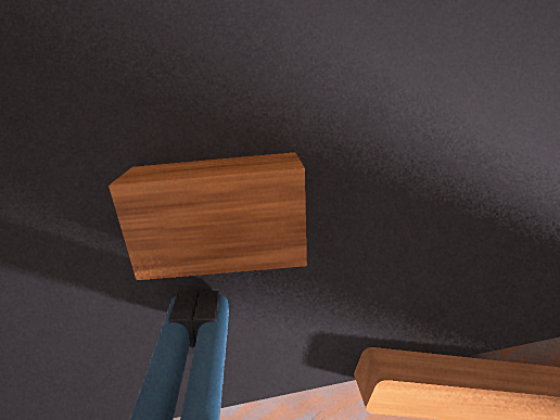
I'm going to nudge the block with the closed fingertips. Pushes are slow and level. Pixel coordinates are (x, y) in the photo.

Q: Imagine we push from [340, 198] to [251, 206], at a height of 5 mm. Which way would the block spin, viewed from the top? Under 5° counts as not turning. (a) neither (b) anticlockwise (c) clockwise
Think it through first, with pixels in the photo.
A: In the photo, it goes mostly left.
The center of mass is at [217, 215]. Projected to the push's height, it's at [218, 207].
The push's line passes through the center of mass.
Pushing left, through the center of mass, slides it with almost no turn.
Answer: a
